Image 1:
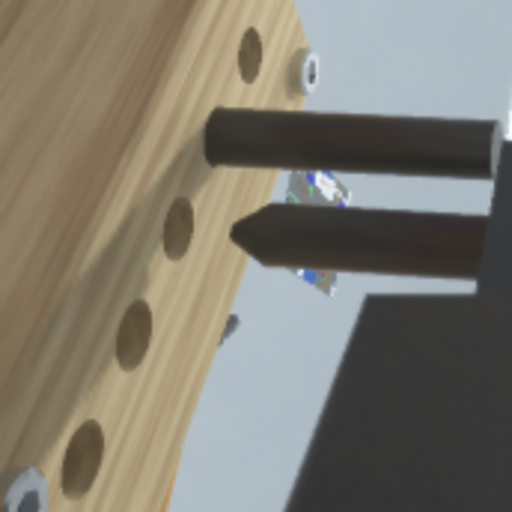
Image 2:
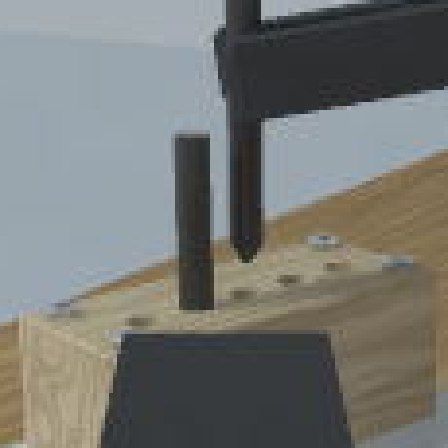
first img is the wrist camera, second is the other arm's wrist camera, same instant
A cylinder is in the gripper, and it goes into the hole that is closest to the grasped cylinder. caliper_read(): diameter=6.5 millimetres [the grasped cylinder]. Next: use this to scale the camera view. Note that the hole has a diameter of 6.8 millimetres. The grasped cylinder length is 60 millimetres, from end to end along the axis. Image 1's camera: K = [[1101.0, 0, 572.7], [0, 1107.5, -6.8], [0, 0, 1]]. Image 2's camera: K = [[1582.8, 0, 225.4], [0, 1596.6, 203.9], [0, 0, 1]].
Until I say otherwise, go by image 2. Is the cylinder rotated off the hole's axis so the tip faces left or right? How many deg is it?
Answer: 0 degrees

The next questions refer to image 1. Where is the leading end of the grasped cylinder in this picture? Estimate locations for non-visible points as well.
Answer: [233, 232]

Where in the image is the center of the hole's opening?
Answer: [178, 228]

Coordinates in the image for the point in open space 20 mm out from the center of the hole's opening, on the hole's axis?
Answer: [364, 240]

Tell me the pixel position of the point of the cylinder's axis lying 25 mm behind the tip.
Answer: [470, 247]

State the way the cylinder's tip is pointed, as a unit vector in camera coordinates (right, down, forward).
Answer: [-0.99, -0.03, 0.13]

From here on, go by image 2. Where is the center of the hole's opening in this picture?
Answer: [247, 293]

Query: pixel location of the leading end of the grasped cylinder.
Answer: [246, 262]

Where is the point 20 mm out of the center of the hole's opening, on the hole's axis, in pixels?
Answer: [244, 188]

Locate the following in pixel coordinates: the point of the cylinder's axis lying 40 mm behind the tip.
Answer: [243, 45]

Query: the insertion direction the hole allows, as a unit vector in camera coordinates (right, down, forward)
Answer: [0.03, 0.97, 0.25]

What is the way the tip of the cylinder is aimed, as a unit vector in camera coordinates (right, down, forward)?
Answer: [0.02, 0.97, 0.25]

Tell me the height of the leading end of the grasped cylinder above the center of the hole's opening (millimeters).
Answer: 6 mm

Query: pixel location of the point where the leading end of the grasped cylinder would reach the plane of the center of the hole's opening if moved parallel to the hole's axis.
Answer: [247, 293]

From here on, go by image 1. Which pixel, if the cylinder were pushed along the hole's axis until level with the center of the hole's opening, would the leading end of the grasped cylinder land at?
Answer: [178, 228]
